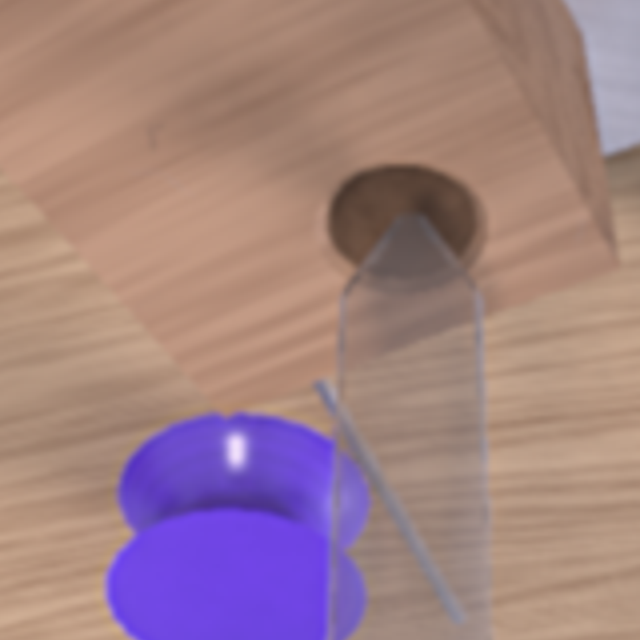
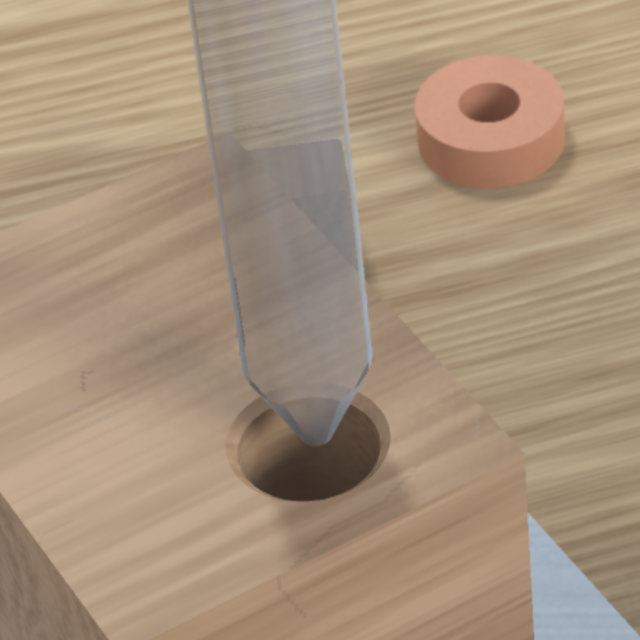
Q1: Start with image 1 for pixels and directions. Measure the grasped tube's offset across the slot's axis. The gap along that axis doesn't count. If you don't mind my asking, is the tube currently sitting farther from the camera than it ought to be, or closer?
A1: closer
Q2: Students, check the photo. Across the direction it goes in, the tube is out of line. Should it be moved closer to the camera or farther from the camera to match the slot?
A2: Farther
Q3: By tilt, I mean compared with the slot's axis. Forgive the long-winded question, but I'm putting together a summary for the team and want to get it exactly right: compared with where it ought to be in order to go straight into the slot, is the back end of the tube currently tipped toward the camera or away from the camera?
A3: Away
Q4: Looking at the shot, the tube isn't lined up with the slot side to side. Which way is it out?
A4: Right
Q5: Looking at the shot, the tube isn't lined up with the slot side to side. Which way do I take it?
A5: Left
